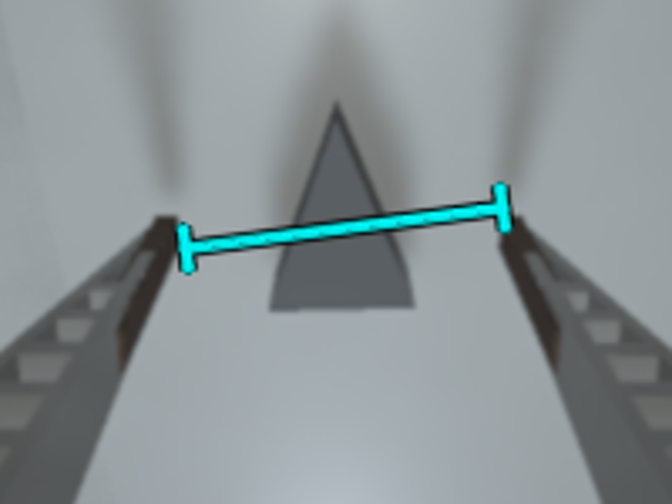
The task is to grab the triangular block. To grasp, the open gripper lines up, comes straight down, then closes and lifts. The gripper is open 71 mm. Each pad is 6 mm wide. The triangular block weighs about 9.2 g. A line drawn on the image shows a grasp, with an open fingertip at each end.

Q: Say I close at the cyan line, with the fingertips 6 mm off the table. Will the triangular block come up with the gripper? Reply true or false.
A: true
